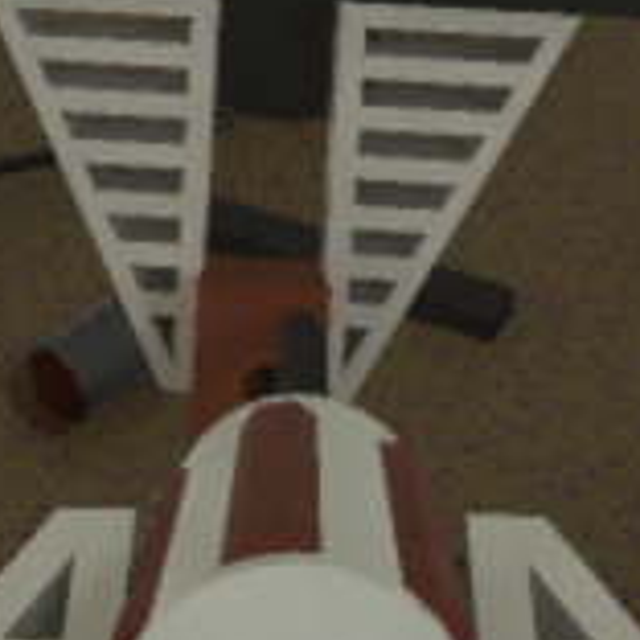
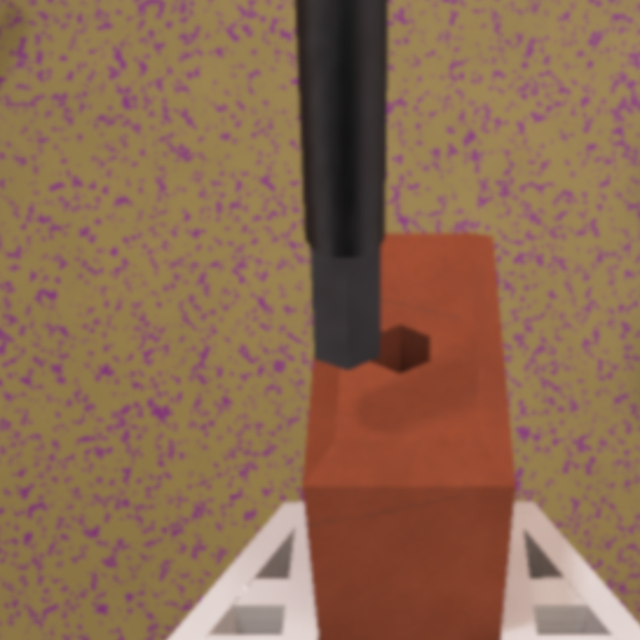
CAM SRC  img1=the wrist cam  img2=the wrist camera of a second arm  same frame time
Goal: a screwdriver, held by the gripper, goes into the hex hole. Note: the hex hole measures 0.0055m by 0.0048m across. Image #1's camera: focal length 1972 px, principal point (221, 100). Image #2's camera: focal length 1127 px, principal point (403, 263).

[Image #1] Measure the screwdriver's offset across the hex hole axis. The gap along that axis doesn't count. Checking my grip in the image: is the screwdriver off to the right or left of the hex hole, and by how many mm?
Right, 4 mm

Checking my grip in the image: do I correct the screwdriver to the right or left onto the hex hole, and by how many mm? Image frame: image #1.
Left, 4 mm

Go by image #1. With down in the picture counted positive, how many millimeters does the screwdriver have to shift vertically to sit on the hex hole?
7 mm

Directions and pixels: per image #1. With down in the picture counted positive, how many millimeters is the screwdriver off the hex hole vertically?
-7 mm

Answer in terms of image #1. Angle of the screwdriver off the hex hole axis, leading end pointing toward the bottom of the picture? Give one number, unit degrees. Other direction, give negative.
-3.4

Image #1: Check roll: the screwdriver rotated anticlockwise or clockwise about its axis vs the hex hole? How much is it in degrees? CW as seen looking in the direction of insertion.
Anticlockwise, 4.3 degrees

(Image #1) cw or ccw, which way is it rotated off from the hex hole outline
ccw

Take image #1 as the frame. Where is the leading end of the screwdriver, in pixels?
(302, 330)

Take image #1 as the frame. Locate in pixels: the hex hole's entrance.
(264, 387)

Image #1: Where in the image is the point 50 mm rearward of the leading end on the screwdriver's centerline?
(300, 418)

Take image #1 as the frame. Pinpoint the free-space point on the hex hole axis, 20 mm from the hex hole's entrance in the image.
(266, 410)

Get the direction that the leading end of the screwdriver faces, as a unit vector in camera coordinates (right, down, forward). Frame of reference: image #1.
[0.04, -0.04, 1.00]

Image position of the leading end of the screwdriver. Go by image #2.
(346, 348)

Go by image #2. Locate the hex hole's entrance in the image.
(400, 348)

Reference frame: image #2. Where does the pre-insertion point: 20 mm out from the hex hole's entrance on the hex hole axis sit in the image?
(398, 142)

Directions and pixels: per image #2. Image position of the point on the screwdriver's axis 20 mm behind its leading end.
(343, 97)

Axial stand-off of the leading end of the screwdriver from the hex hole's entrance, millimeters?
8 mm

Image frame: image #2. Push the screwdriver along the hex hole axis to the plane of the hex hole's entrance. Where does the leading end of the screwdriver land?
(350, 421)

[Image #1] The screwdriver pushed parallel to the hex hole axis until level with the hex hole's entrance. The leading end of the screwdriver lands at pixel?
(300, 324)
